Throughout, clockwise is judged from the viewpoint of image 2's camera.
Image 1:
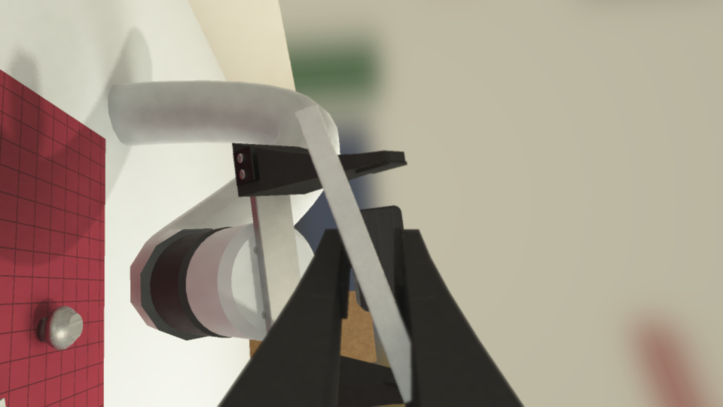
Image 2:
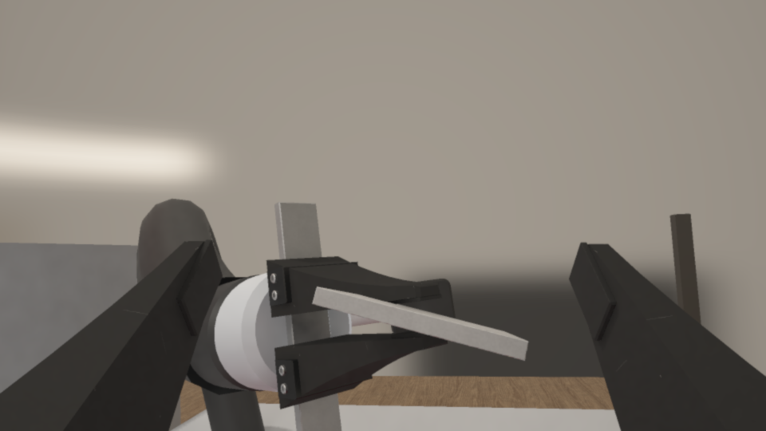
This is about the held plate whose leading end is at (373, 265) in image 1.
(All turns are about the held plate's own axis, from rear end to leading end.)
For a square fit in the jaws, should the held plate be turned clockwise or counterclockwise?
counterclockwise

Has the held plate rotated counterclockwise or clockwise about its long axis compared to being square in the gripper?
clockwise
